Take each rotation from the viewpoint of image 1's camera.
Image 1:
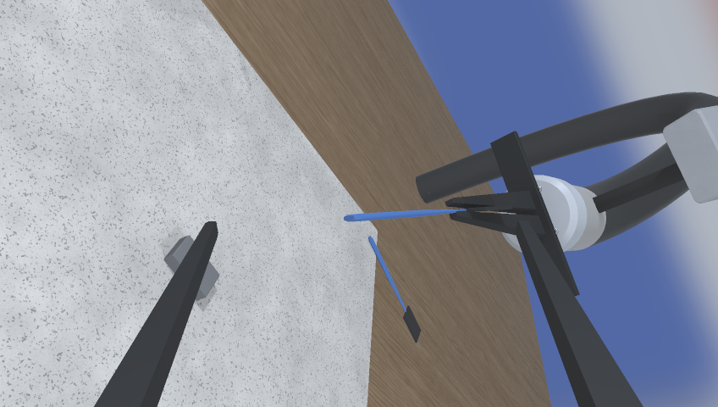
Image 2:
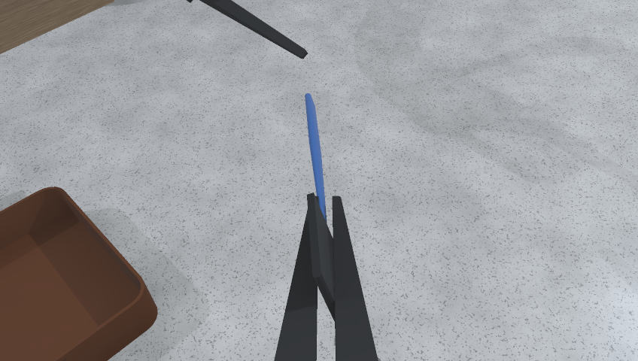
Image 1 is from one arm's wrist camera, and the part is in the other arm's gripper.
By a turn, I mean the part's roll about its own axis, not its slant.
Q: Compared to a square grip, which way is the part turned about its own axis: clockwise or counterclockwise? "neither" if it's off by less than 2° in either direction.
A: Clockwise

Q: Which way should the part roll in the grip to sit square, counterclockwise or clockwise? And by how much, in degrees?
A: Counterclockwise, 18°

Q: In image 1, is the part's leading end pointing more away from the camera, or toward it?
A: Toward
